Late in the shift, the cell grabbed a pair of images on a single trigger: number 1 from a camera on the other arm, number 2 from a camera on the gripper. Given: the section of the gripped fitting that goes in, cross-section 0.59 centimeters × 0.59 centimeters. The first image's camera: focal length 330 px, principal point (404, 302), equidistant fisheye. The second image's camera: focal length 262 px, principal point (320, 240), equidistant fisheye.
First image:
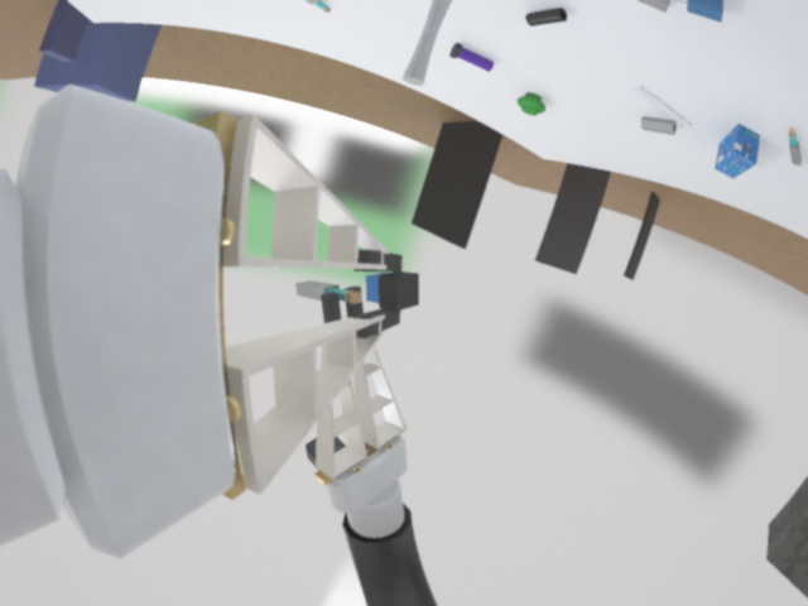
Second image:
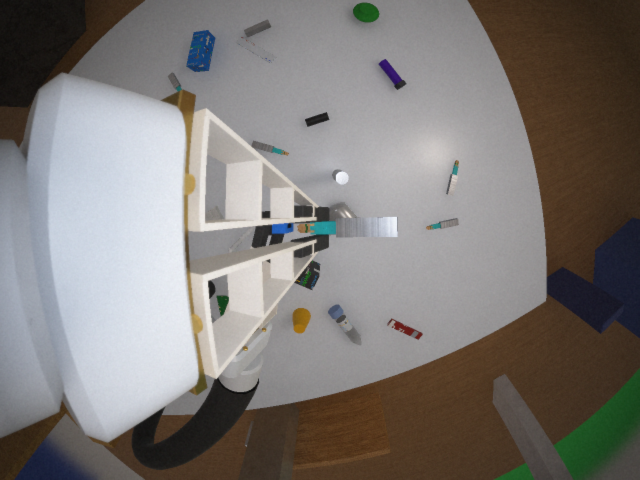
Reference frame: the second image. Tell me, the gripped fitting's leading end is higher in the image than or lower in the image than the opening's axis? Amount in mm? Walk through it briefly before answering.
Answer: Tip at (298, 228), opening at (289, 223)
Gap along the axis ≈ 10.2 mm
Pushed straight in, it lands at (284, 228)
Its miss has a component of 5.1 px toward the bottom of the picture
Scale that way ≈ 1.4 px/mm
Offset = 5.1 / 1.4 = 3.6 mm
=> Lower, 3.6 mm

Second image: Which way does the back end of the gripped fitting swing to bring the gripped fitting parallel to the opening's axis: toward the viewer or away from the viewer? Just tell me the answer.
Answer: Away

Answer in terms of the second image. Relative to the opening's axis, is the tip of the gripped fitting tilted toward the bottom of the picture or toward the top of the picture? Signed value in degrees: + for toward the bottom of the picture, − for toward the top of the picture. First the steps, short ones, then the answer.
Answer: Tip at (298, 228)
50 mm back along its center line: (370, 227)
If it were straight, that would be at (371, 230)
The difference has a component of 3.2 px toward the top of the picture
At about 1.59 px/mm, that's 3.2 / 1.59 = 2.0 mm
Its back end leans asin(2.0 / 50) = 2° that way, so its tip points toward the bottom of the picture
=> 2

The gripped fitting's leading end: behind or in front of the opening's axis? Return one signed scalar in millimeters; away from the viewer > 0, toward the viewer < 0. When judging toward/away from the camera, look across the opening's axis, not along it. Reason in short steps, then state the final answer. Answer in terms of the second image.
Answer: The second image: tip at (298, 228), opening at (289, 223)
The first image: tip at (359, 298), opening at (375, 286)
Let g be the gap along the axis, d the offset away from the second image's camera, and s the offset downward in the second image
s ≈ 3.6 mm
In the second image it looks 6.1 mm out along the axis: 0.9 g + 0.43 d = 6.1
In the first image it looks 8.1 mm across the axis (down is positive): -0.93 d + 0.35 s = 8.1
Solving: g = 10.3 mm, d = -7.4 mm
=> -7.4
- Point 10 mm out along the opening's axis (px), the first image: (363, 284)
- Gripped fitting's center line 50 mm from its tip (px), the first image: (314, 290)
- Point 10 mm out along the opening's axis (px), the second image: (302, 223)
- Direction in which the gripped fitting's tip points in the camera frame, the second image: [-0.94, 0.00, 0.35]
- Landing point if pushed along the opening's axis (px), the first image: (372, 300)

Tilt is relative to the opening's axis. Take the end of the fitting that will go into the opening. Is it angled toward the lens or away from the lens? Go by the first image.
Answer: Toward the lens
